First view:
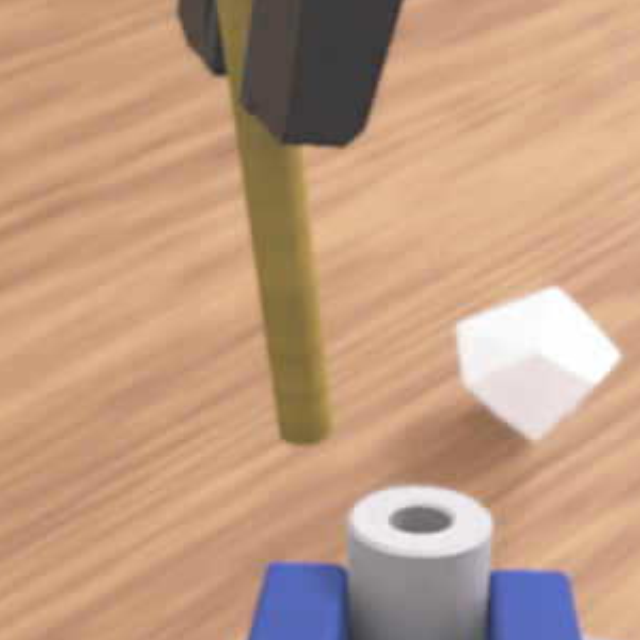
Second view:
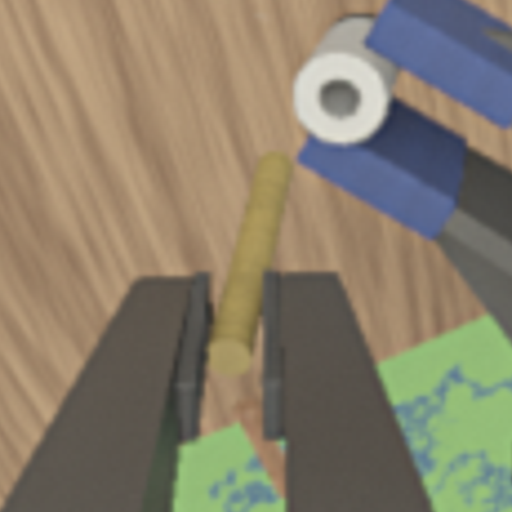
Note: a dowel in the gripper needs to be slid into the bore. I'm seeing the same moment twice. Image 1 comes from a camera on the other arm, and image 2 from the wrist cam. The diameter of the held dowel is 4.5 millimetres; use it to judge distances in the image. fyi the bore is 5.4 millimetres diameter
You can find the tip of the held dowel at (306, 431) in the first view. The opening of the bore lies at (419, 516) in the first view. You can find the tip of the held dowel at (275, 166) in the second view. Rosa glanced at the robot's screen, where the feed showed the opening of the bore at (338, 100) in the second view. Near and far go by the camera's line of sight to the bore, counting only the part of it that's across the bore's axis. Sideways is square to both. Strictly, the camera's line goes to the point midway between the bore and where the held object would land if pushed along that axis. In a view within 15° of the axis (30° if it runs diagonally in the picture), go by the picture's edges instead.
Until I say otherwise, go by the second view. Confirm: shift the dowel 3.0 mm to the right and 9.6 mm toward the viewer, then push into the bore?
No. Swing the dowel's back end 8° to the left and 5° toward the viewer, pivoting on its tip. Then make that move, and push it straight in.
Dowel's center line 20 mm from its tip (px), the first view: (276, 196)
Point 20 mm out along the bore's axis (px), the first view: (428, 281)
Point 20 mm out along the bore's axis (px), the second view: (310, 155)
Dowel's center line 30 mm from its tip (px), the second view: (239, 311)
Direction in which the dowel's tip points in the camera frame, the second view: [0.14, -0.52, 0.84]
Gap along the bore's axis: 6.2 mm
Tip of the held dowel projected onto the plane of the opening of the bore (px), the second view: (285, 149)
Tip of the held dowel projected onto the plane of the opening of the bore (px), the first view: (307, 498)
